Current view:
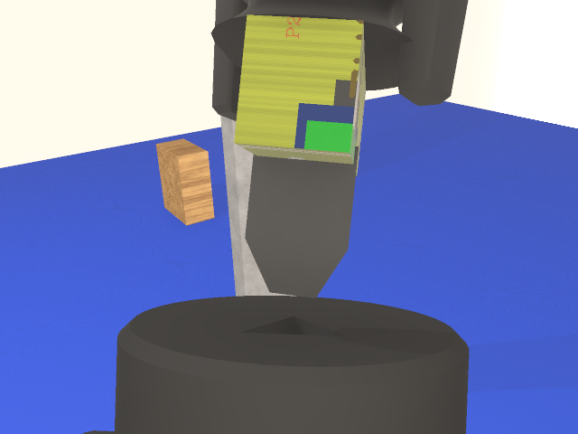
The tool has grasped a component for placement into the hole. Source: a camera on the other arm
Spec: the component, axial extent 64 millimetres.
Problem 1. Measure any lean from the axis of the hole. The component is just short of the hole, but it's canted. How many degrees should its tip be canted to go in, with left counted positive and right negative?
-4°
